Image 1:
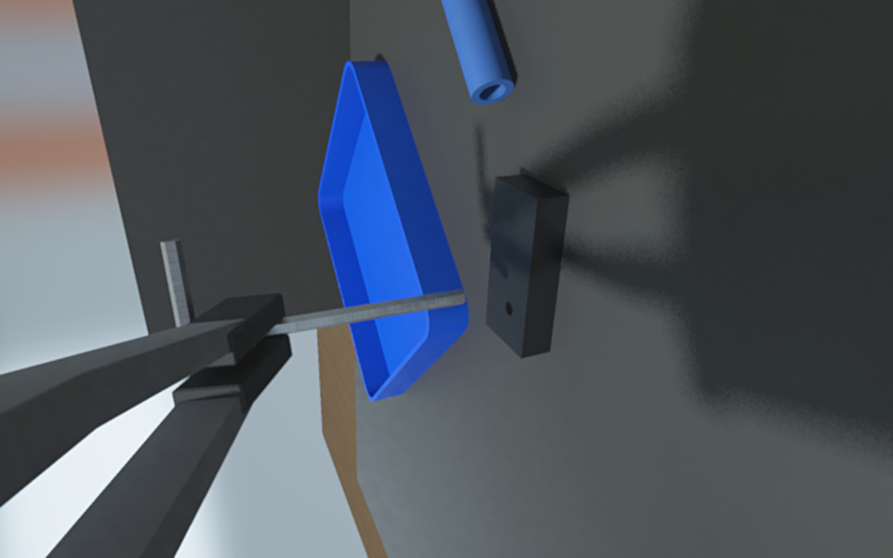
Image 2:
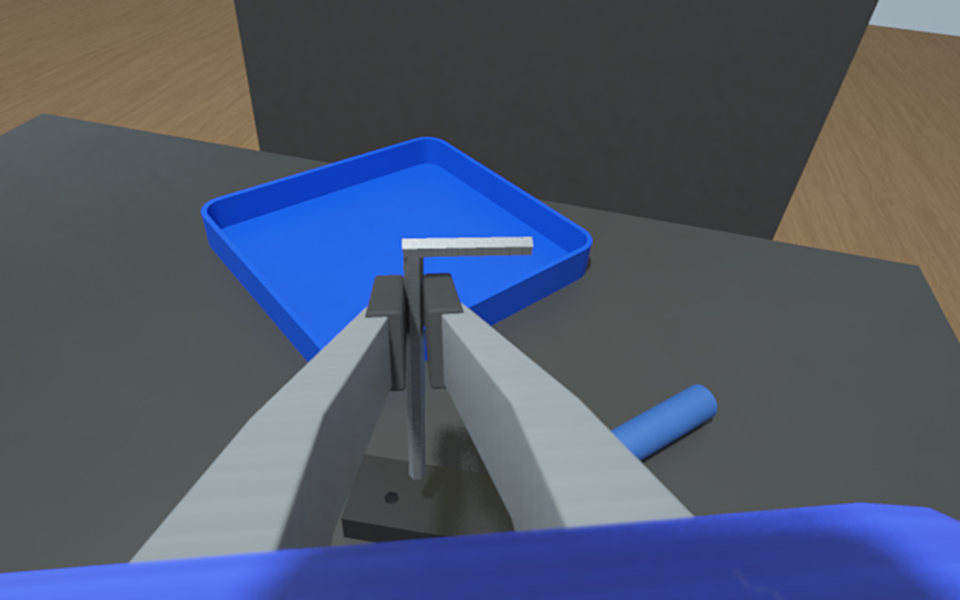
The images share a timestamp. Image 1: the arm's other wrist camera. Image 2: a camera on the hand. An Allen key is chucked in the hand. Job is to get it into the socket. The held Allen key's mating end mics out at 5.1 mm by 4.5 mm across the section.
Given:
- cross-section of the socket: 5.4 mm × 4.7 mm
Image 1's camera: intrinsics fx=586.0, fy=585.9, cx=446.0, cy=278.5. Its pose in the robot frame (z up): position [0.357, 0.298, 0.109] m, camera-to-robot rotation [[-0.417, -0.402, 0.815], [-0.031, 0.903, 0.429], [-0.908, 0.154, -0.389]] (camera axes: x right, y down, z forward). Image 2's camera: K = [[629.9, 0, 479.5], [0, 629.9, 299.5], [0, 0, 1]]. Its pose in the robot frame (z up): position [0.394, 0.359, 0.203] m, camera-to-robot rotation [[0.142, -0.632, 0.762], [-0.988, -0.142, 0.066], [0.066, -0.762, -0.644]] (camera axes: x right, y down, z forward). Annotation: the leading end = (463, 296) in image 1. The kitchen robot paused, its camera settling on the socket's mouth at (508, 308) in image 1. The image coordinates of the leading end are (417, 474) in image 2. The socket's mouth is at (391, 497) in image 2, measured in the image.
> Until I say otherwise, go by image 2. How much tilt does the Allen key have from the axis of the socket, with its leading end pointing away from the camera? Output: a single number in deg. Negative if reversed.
-5

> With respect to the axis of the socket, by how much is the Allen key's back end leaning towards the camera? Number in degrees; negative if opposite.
-5

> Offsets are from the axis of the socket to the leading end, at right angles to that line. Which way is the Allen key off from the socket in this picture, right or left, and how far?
Right, 8.5 mm

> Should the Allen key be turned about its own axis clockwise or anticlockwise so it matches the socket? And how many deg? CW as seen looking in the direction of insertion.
14° clockwise

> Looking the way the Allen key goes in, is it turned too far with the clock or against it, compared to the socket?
Against it

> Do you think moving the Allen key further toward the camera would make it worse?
Yes

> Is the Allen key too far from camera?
No

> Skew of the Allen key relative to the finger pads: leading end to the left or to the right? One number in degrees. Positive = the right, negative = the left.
-1

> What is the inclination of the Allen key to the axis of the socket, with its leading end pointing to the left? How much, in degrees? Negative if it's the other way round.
-1
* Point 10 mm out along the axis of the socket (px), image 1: (483, 313)
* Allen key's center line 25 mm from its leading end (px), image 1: (388, 308)
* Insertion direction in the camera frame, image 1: [0.91, -0.15, 0.39]
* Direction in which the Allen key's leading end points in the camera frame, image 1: [0.94, -0.15, 0.30]
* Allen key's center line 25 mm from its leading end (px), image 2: (416, 418)
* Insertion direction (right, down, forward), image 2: [-0.07, 0.76, 0.64]
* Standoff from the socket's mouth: 19.1 mm
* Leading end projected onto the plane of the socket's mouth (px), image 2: (417, 507)
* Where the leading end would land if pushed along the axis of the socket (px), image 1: (514, 286)
